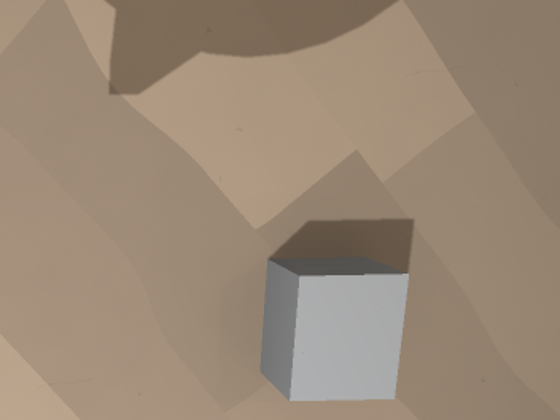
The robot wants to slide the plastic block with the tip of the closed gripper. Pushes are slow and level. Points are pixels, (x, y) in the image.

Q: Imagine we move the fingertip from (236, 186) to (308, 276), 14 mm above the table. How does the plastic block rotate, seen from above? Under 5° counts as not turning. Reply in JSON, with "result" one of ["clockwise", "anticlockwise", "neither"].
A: {"result": "neither"}
